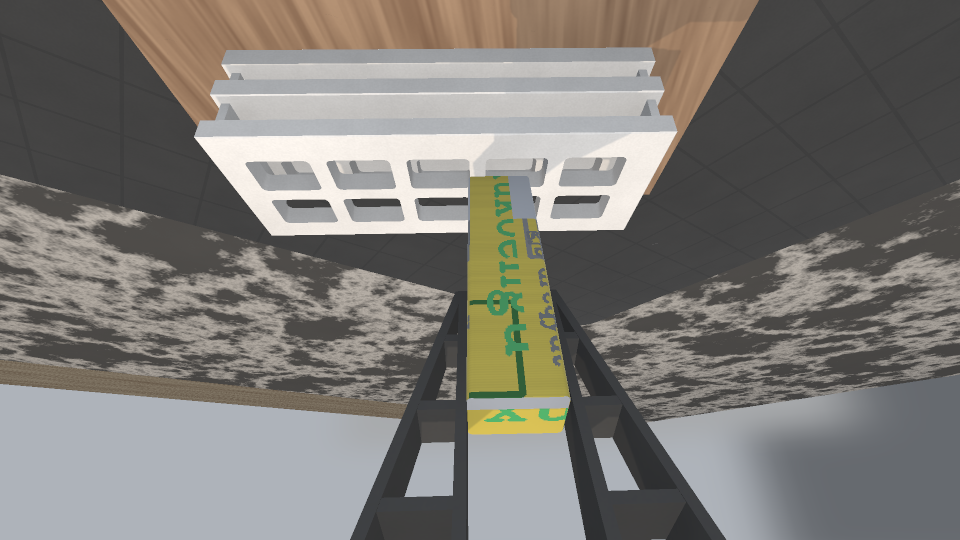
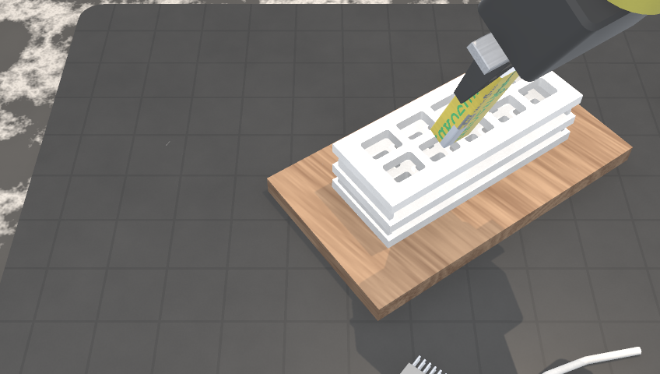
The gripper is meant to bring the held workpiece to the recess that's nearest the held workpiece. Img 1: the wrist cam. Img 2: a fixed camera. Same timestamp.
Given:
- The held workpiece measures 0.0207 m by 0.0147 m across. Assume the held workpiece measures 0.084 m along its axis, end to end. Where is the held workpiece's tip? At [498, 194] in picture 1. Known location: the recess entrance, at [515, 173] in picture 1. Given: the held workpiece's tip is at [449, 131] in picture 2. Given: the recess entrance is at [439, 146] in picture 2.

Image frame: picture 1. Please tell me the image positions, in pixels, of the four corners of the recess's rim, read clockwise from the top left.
[485, 158], [549, 158], [542, 186], [485, 187]
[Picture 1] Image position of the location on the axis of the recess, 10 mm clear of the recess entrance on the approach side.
[517, 196]
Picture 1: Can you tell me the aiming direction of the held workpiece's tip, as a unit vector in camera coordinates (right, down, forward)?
[-0.02, -0.67, 0.74]
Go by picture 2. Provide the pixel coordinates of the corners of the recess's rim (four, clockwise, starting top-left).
[417, 146], [444, 130], [461, 146], [434, 162]
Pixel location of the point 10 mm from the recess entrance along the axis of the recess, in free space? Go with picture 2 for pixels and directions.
[441, 135]
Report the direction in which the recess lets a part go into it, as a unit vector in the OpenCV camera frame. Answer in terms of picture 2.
[0.00, 0.63, 0.78]
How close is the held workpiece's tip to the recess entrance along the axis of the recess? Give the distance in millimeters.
9.3 mm
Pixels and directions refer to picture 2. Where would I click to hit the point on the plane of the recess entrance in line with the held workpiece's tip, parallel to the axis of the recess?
[448, 141]
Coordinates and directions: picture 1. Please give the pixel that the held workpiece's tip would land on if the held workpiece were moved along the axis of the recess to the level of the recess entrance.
[497, 173]
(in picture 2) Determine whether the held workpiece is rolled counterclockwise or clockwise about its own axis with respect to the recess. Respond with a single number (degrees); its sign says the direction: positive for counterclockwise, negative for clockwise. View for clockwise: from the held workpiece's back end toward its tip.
0
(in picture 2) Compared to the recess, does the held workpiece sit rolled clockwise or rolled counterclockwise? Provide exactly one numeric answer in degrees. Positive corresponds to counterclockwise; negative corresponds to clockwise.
0
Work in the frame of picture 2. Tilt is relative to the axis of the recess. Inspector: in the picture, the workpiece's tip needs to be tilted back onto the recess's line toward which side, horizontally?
Right
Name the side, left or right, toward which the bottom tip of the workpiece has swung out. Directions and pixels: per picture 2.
left
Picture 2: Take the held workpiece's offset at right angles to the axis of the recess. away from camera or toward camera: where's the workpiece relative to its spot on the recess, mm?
away from camera, 4.9 mm
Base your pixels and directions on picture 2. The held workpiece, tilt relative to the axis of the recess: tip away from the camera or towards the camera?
away
